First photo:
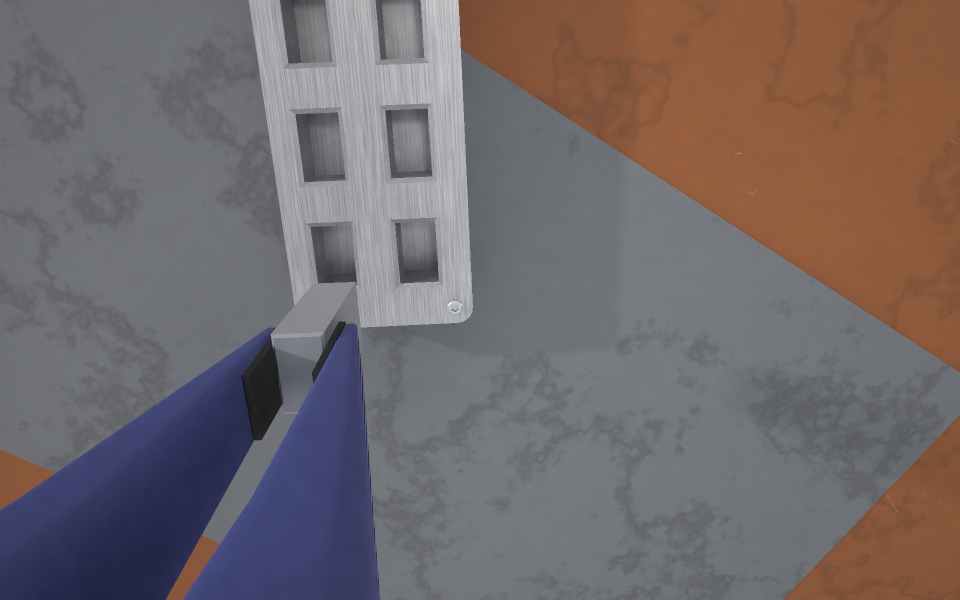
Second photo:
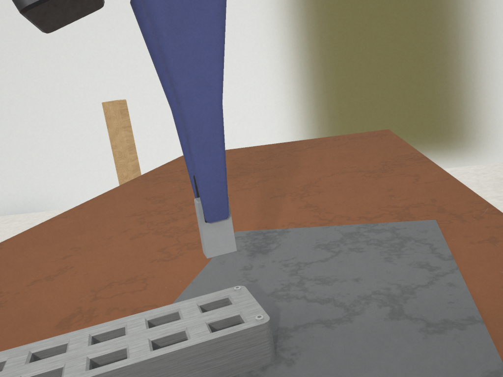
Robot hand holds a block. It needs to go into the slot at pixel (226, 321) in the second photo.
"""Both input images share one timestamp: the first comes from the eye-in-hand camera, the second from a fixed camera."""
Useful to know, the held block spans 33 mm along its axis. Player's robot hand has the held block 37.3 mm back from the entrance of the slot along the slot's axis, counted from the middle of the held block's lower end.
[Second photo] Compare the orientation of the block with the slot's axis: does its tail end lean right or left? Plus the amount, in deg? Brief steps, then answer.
Leading end at [220, 252]
10 mm back along its center line: [217, 236]
If it were straight, that would be at [217, 236]
The difference has a component of 0.1 px right
At about 1.79 px/mm, that's 0.1 / 1.79 = 0.1 mm
Its tail end leans asin(0.1 / 10) = 1° that way, so its leading end points left
Answer: right, 1°
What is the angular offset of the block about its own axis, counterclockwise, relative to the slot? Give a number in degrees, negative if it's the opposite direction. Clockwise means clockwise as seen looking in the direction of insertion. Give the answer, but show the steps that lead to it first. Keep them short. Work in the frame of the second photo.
Across its leading end, its midline runs from [206, 256] to [233, 249]
Matched to the slot, that would run from [206, 256] to [233, 249]
So it's rolled about 0°
Answer: 0
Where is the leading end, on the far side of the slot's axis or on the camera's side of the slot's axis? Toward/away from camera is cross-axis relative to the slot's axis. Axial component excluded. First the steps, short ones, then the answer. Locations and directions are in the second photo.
The second photo: leading end at [220, 252], slot at [226, 321]
The first photo: leading end at [339, 315], slot at [333, 257]
Let g be the gap along the axis, d the offset away from the second photo's camera, and s the offset to the right in the second photo
s ≈ 3.3 mm
In the second photo it looks 37.1 mm out along the axis: 0.88 g + 0.47 d = 37.1
In the first photo it looks 9.4 mm across the axis (right is positive): 0.86 d + 0.52 s = 9.4
Solving: g = 37.4 mm, d = 8.9 mm
Answer: far side
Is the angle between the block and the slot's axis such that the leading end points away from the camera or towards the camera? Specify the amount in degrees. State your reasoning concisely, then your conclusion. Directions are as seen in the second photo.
If it were straight, the block would be seen about 70° from end-on
It's seen about 69° from end-on
Its tail end leans 70 - 69 = 1° towards the camera, so its leading end points away from the camera
Answer: away, 1°
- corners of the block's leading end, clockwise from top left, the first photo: [316, 285], [353, 283], [360, 344], [324, 346]
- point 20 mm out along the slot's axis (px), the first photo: [318, 277]
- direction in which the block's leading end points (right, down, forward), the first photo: [0.00, -0.33, 0.94]
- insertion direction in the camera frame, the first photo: [-0.03, -0.33, 0.94]
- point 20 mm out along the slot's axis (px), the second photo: [220, 288]
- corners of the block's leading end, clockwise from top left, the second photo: [204, 253], [231, 246], [235, 251], [208, 258]
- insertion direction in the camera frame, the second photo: [0.15, 0.97, 0.20]
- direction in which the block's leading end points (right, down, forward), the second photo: [0.14, 0.97, 0.22]
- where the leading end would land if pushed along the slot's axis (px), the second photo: [230, 312]
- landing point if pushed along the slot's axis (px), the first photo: [362, 271]
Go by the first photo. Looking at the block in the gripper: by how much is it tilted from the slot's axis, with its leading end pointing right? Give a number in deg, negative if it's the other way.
+1
